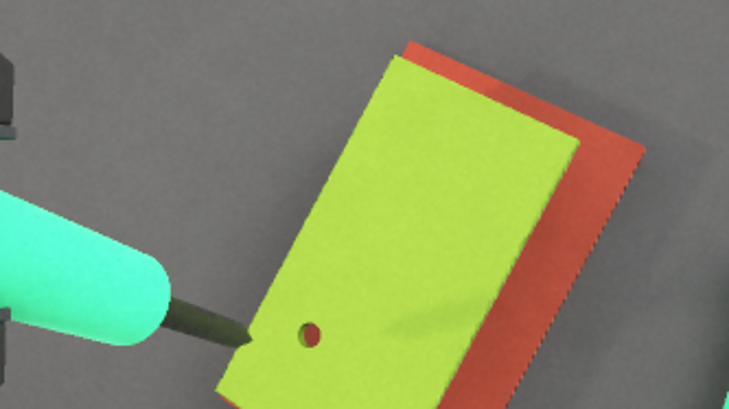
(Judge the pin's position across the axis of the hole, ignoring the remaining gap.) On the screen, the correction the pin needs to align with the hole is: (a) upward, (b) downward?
(a) upward
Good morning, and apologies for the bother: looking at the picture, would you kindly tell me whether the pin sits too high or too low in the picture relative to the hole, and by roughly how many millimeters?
Too low, by 1 mm
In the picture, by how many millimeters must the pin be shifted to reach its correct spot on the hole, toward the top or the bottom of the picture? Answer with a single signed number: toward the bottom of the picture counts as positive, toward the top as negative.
-1 mm
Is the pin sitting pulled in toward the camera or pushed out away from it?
Pushed out away from the camera, 3 mm.
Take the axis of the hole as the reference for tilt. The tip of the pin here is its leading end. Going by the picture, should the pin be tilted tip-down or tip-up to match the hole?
tip-up
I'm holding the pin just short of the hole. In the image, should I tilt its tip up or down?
Up
